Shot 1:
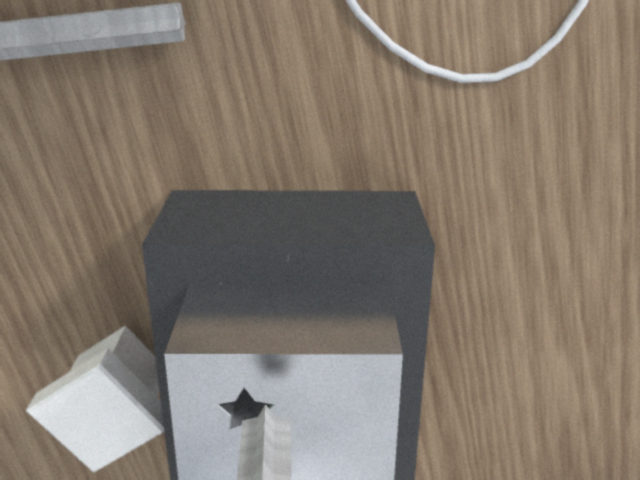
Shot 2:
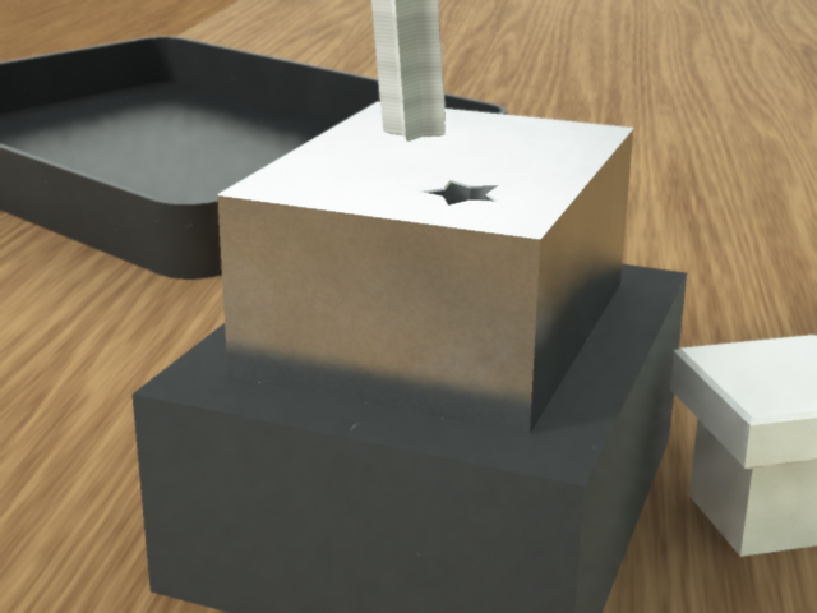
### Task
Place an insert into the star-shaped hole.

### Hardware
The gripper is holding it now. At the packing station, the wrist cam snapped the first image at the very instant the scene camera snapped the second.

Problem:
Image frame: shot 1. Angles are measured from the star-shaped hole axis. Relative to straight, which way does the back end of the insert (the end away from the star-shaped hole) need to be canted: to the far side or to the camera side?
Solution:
Far side
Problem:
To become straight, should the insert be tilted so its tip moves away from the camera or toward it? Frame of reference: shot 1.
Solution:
It should be tilted so its tip moves toward the camera.
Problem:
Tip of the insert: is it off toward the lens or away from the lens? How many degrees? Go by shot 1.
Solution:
Away from the lens, 6°
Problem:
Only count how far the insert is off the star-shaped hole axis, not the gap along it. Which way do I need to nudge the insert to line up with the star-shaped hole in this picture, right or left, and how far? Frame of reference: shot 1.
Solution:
Left, 5.6 mm
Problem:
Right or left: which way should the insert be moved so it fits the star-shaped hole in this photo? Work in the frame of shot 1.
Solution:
left
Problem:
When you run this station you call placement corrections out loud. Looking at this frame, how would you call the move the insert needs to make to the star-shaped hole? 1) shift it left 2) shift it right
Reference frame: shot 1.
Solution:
1
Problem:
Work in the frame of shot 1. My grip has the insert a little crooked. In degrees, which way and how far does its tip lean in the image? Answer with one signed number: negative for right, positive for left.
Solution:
2°
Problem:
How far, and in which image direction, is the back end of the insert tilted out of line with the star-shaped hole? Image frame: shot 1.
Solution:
2° to the right
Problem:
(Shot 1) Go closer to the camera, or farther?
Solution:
Farther.
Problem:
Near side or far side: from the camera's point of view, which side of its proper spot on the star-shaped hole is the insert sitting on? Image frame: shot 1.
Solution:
Near side
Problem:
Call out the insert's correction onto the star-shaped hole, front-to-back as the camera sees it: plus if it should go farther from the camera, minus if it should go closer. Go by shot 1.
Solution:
+6.8 mm
